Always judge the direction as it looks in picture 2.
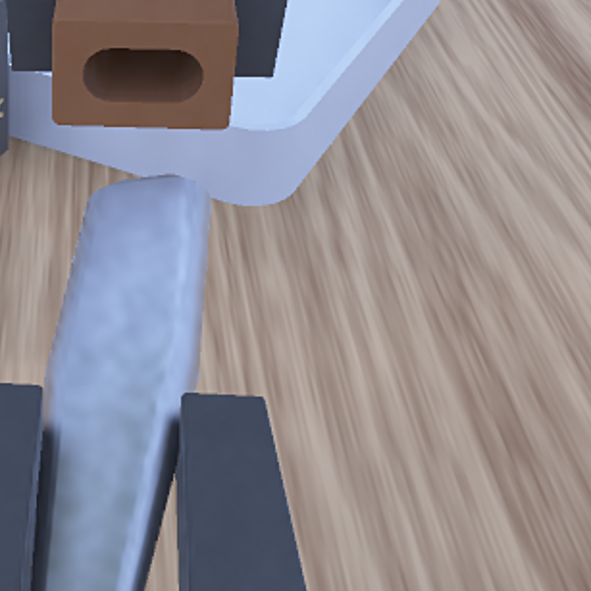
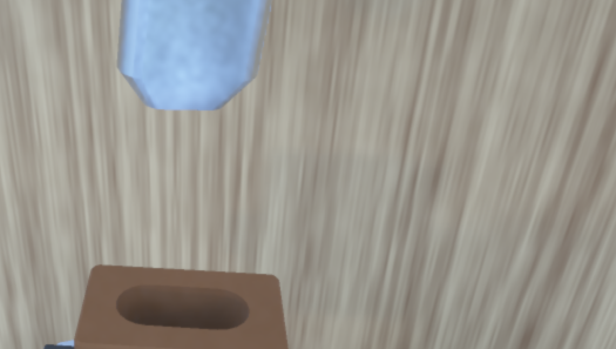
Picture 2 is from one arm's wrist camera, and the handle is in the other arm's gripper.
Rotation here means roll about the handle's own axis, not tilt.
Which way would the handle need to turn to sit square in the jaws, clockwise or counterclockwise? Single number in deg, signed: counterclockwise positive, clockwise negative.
-13
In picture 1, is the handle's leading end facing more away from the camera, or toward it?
Away
